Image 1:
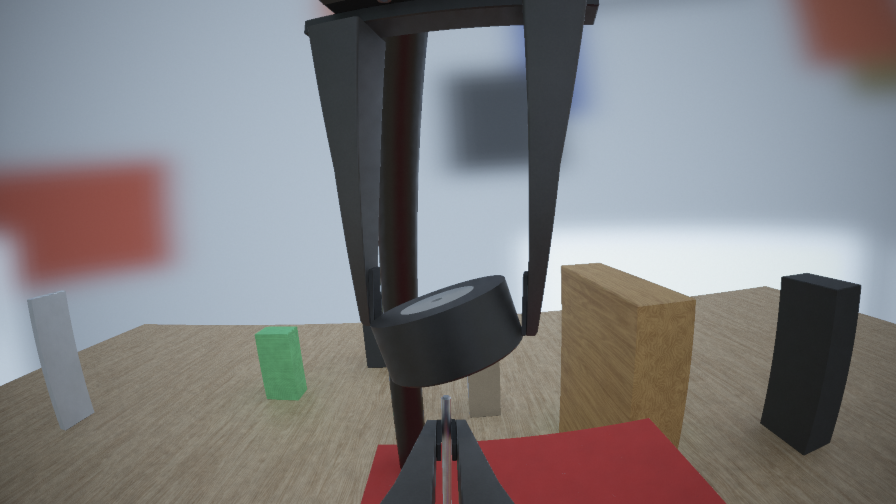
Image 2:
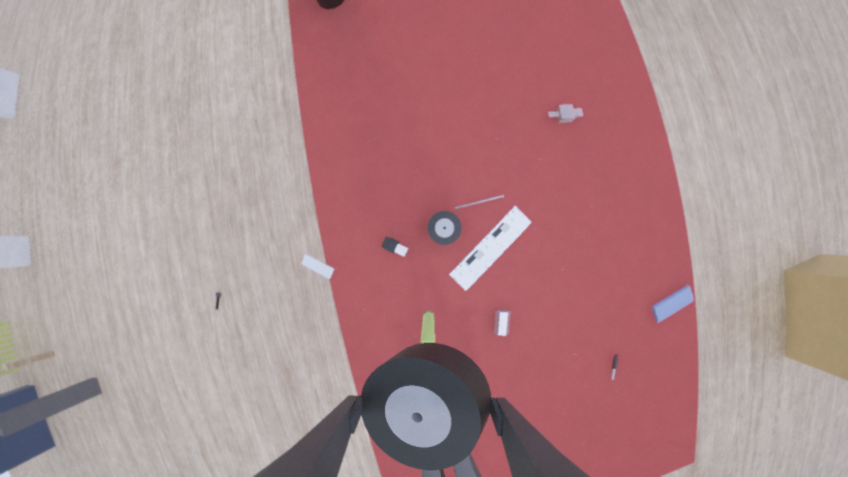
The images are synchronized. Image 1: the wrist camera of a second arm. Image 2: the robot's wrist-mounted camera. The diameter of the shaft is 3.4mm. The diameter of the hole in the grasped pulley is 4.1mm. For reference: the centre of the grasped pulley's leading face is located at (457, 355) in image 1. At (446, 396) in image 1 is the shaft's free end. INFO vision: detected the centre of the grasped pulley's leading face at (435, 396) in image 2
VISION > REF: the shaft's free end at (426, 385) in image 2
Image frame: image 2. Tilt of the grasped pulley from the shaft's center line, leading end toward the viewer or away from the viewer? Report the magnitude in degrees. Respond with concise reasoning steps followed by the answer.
Leading end at (435, 396)
10 mm back along its center line: (426, 406)
If it were straight, that would be at (435, 406)
The difference has a component of 0.6 px away from the viewer
At about 2.36 px/mm, that's 0.6 / 2.36 = 0.3 mm
Its tail end leans asin(0.3 / 10) = 2° that way, so its leading end points toward the viewer
Answer: 2 deg toward
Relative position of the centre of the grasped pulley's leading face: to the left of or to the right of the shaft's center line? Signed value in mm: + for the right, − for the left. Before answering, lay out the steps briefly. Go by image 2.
Leading end at (435, 396), shaft at (426, 385)
Gap along the axis ≈ 14.7 mm
Pushed straight on, it lands at (434, 383)
Its miss has a component of 8.6 px to the right
Scale that way ≈ 2.31 px/mm
Offset = 8.6 / 2.31 = 3.7 mm
Answer: 3.7
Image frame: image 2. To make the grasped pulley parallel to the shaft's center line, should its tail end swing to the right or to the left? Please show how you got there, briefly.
Leading end at (435, 396)
10 mm back along its center line: (426, 406)
If it were straight, that would be at (435, 406)
The difference has a component of 8.8 px to the left
At about 2.68 px/mm, that's 8.8 / 2.68 = 3.3 mm
Its tail end leans asin(3.3 / 10) = 19° that way, so its leading end points to the right
Answer: right
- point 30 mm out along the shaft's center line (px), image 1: (445, 311)
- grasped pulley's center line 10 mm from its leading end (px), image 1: (447, 328)
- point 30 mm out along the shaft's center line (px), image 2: (425, 414)
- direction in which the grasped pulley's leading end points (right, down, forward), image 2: [0.35, -0.02, 0.94]
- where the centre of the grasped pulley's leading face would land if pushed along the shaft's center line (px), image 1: (457, 395)
